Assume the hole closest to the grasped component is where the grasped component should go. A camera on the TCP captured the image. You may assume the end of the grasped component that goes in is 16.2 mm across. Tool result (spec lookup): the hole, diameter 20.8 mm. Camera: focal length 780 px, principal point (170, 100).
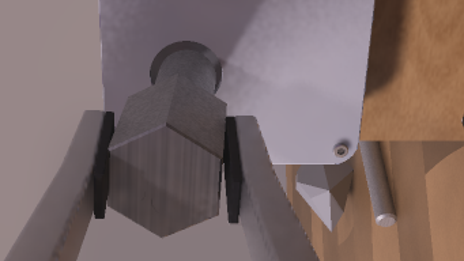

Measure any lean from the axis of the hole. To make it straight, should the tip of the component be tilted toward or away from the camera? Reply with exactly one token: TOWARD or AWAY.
TOWARD
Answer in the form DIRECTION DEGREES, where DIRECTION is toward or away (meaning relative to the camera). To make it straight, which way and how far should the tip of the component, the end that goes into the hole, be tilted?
toward 4
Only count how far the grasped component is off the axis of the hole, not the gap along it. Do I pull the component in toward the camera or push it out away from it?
Push it out away from the camera, 0.7 mm.
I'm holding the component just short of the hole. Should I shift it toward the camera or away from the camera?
I should shift it away from the camera.
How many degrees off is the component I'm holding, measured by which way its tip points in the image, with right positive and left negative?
5°
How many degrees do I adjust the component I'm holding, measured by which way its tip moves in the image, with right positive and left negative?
-5°
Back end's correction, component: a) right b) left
a
